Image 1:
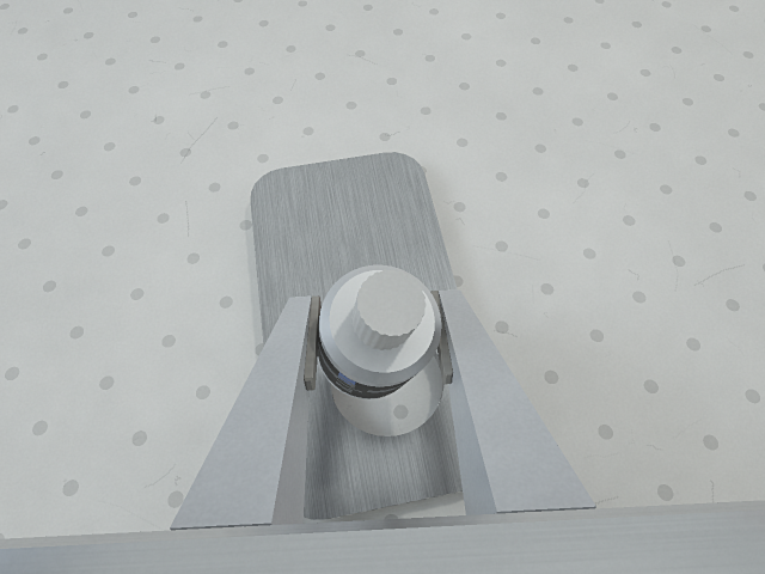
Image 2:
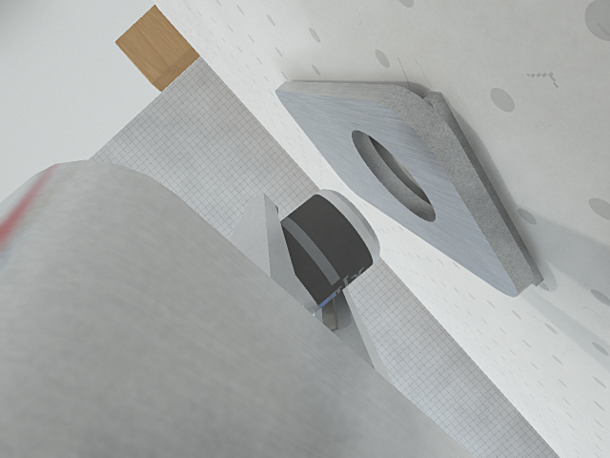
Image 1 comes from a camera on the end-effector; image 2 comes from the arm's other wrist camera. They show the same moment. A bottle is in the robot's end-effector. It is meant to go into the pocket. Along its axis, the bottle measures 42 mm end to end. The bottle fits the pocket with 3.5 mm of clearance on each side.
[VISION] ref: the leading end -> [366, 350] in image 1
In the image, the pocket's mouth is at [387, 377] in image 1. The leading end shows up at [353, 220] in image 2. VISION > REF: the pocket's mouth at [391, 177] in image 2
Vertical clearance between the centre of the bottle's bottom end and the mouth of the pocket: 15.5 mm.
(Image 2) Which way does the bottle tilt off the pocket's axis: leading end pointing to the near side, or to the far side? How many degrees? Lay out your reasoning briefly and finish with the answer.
If it were straight, the bottle would be seen about 85° from end-on
It's seen about 75° from end-on
Its back end leans 85 - 75 = 10° to the near side, so its leading end points to the far side
Answer: Far side, 10 deg
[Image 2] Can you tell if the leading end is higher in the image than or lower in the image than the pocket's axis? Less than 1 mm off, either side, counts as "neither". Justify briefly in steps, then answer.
Leading end at [353, 220], pocket at [391, 177]
Gap along the axis ≈ 15.5 mm
Pushed straight in, it lands at [393, 185]
Its miss has a component of 7.4 px toward the bottom of the picture
Scale that way ≈ 3.48 px/mm
Offset = 7.4 / 3.48 = 2.1 mm
Answer: Lower
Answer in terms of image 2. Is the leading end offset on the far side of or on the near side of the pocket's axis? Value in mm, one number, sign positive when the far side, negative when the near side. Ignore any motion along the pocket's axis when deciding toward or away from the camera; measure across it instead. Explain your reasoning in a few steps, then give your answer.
Image 2: leading end at [353, 220], pocket at [391, 177]
Image 1: leading end at [366, 350], pocket at [387, 377]
Let g be the gap along the axis, d the offset away from image 2's camera, and s the offset downward in image 2
s ≈ 2.1 mm
In image 2 it looks 16.5 mm out along the axis: 0.98 g + 0.22 d = 16.5
In image 1 it looks 7.1 mm out along the axis: 0.27 g + 0.73 d - 0.63 s = 7.1
Solving: g = 15.5 mm, d = 5.8 mm
Answer: 5.8
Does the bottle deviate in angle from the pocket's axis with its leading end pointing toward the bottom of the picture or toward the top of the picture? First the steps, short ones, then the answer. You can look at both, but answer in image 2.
Leading end at [353, 220]
20 mm back along its center line: [301, 263]
If it were straight, that would be at [303, 265]
The difference has a component of 3.1 px toward the top of the picture
At about 3.41 px/mm, that's 3.1 / 3.41 = 0.9 mm
Its back end leans asin(0.9 / 20) = 3° that way, so its leading end points toward the bottom of the picture
Answer: Down
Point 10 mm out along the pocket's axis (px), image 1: [387, 367]
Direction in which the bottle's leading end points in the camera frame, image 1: [-0.14, 0.33, 0.93]
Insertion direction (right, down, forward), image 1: [0.00, 0.43, 0.90]
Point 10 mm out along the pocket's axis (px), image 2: [365, 201]
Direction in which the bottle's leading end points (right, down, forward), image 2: [0.77, -0.62, 0.14]
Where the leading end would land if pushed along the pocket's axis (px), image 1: [368, 367]
